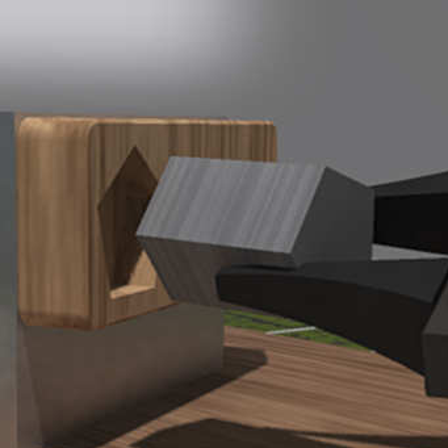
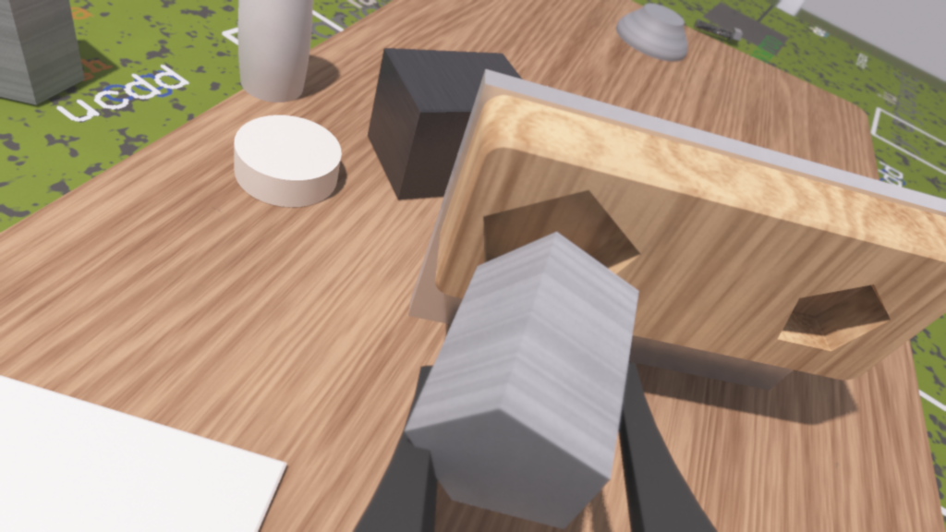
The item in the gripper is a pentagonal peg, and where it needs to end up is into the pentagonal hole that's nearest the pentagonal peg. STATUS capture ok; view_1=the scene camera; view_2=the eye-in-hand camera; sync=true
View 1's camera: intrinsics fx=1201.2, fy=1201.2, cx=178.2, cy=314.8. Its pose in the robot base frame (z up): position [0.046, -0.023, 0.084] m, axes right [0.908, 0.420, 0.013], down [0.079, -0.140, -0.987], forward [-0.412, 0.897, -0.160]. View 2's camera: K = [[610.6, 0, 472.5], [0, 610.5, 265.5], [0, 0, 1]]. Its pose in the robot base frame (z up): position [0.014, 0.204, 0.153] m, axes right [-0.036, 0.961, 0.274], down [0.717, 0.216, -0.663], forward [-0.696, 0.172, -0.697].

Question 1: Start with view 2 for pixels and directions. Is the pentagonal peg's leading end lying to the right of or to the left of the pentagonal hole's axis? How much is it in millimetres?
left, 0.6 mm

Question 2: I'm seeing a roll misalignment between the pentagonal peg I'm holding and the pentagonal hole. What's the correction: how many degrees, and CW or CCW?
20° CW

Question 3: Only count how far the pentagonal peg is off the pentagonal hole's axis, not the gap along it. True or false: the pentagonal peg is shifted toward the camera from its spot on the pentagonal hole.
True

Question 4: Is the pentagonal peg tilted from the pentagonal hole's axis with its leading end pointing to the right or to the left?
right

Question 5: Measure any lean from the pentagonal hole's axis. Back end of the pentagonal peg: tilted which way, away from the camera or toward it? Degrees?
Toward the camera, 5°
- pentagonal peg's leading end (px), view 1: (186, 226)
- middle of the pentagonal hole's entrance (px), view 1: (134, 227)
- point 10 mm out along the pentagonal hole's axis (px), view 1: (170, 229)
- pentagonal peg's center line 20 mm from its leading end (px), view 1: (251, 234)
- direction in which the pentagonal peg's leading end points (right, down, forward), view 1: [-0.77, -0.13, 0.63]
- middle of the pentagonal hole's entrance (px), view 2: (553, 254)
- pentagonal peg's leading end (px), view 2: (554, 297)
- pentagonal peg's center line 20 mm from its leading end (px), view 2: (534, 365)
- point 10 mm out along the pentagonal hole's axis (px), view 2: (556, 284)
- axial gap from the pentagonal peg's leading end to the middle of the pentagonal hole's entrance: 14.9 mm
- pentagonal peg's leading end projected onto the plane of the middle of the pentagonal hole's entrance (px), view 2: (551, 250)
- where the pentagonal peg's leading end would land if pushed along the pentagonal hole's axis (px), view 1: (132, 223)
